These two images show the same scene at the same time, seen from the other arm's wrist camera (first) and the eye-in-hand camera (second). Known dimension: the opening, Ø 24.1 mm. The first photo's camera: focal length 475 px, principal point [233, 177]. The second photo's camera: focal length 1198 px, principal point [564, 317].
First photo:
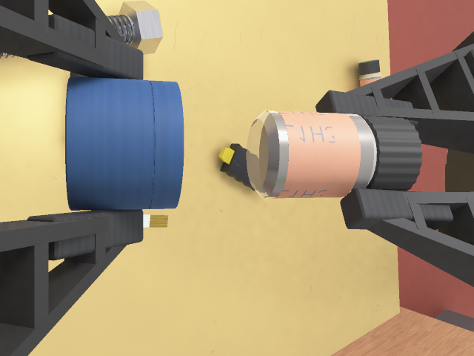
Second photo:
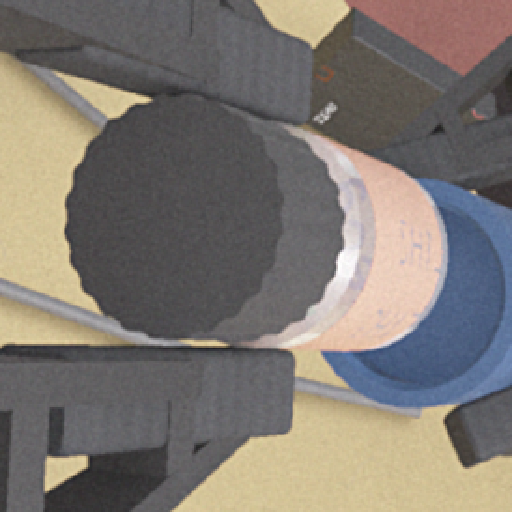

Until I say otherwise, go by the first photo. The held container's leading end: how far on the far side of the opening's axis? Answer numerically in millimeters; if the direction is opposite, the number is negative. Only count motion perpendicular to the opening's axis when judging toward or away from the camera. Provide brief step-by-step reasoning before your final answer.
The first photo: leading end at [256, 154], opening at [174, 145]
The second photo: leading end at [364, 256], opening at [412, 293]
Let g be the gap along the axis, d the offset away from the first photo's camera, and s the offset downward in the first photo
s ≈ 1.8 mm
In the first photo it looks 20.4 mm out along the axis: 0.99 g - 0.14 d = 20.4
In the second photo it looks 6.0 mm out along the axis: 0.36 g + 0.75 d + 0.56 s = 6.0
Solving: g = 20.2 mm, d = -3.0 mm
So: -3.0
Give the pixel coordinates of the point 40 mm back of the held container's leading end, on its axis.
[397, 156]
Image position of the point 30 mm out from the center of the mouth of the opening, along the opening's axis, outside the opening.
[288, 147]
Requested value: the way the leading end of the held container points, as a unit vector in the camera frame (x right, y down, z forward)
[-0.96, 0.00, -0.26]
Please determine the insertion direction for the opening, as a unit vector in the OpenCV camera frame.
[-0.96, 0.00, -0.26]
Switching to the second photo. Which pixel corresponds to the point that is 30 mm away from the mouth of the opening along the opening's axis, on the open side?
[312, 277]
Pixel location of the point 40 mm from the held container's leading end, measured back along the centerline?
[173, 216]
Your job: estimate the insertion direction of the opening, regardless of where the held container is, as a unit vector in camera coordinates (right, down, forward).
[0.24, 0.04, 0.97]
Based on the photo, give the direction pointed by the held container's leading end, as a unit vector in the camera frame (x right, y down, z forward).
[0.24, 0.04, 0.97]
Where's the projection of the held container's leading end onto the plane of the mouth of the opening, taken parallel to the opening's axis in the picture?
[425, 269]
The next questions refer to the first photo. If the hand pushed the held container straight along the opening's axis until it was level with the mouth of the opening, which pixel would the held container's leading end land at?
[175, 153]
